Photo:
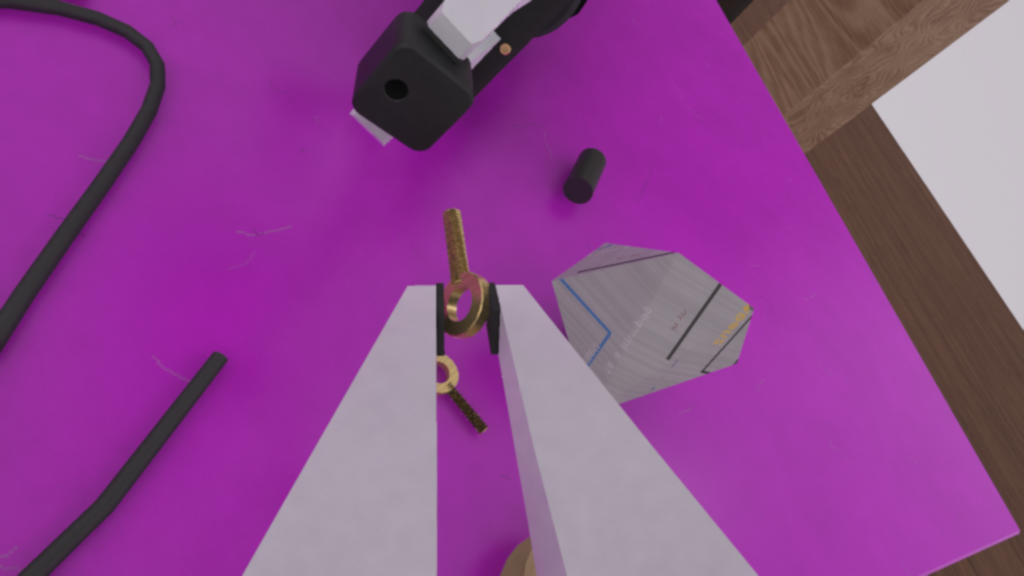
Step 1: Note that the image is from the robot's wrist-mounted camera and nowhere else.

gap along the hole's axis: 12 mm
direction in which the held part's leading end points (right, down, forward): [-0.15, -0.87, 0.47]
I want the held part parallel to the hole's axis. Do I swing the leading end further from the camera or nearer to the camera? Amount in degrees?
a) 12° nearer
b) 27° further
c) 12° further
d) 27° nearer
c
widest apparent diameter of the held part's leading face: 18 px
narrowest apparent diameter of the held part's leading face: 11 px
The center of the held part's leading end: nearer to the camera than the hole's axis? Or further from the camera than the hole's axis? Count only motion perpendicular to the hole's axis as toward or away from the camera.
further
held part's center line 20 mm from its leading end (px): [460, 278]
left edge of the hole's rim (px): [384, 89]
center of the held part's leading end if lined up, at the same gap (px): [394, 118]
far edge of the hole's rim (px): [396, 100]
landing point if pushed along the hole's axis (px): [450, 185]
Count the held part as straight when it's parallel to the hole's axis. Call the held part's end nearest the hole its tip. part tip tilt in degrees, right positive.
-5
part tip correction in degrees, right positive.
5
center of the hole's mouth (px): [396, 90]
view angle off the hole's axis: 31°
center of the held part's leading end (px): [451, 213]
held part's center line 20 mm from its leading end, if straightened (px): [453, 268]
